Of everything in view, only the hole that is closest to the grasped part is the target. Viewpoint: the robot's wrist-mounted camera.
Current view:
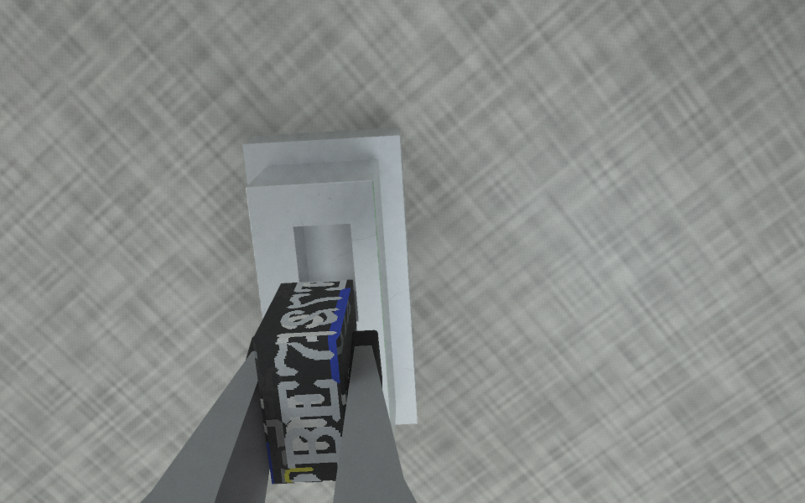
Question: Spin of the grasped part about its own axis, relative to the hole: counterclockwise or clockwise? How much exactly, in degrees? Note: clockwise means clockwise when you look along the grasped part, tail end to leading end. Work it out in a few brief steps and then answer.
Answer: Across its leading end, its midline runs from (291, 345) to (355, 341)
Matched to the hole, that would run from (291, 345) to (355, 341)
So it's rolled about 0°
=> 0°
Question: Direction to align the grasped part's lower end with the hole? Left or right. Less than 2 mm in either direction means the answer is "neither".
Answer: Left
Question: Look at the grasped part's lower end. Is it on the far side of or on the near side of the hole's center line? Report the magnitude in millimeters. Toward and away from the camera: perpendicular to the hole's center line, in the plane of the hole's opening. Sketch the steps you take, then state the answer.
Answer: Leading end at (323, 343), hole at (326, 275)
Gap along the axis ≈ 71.3 mm
Pushed straight in, it lands at (346, 260)
Its miss has a component of 20.1 px to the near side
Scale that way ≈ 2.6 px/mm
Offset = 20.1 / 2.6 = 7.7 mm
=> 7.7 mm to the near side
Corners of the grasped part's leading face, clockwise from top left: (284, 284), (350, 281), (360, 399), (298, 402)
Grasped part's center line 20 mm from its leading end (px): (313, 378)
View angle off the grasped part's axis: 26°
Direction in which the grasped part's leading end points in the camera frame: [0.00, -0.30, 0.95]
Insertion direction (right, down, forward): [0.00, -0.30, 0.95]
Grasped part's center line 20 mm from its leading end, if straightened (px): (313, 378)
